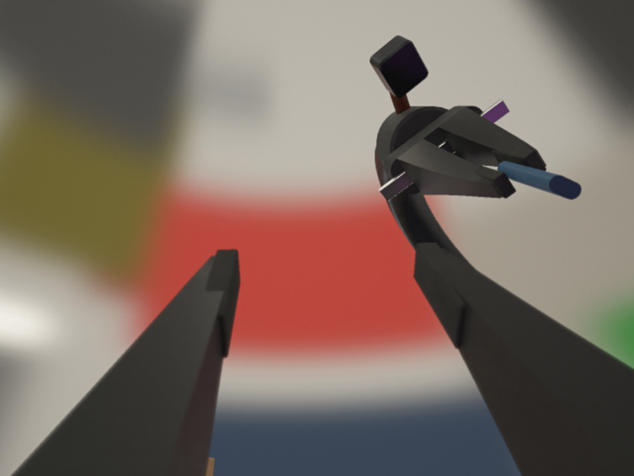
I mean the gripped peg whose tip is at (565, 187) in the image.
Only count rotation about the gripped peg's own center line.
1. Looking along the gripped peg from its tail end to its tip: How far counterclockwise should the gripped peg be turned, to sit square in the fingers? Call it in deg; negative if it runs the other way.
29
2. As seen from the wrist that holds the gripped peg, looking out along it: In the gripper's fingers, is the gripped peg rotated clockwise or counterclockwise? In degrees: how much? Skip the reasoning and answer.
Clockwise, 29 deg
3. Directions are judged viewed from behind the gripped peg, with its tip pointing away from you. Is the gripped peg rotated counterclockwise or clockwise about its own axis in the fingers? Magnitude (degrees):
Clockwise, 29 deg
